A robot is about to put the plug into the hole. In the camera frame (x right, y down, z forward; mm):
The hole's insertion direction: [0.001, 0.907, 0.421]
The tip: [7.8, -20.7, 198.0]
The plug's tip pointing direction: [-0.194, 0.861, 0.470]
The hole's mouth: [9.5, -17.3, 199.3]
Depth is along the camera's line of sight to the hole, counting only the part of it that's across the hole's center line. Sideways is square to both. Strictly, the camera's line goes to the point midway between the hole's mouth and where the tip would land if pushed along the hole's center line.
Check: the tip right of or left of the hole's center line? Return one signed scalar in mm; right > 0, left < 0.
-1.7
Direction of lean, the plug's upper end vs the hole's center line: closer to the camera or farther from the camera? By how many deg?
3° closer
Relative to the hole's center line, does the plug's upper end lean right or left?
right
